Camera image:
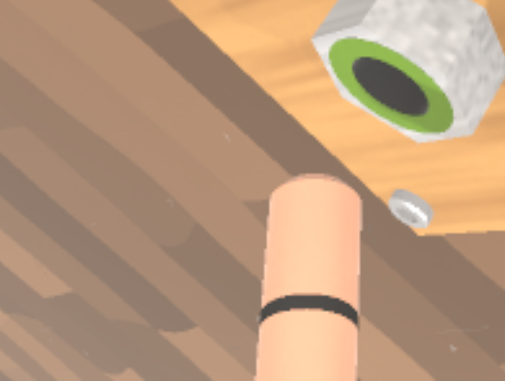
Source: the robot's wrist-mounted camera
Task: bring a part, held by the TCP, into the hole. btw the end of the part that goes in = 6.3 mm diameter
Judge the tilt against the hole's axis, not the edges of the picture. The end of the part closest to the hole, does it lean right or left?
It leans left.
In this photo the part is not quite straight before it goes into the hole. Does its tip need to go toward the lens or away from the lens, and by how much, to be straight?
Toward the lens, 13°
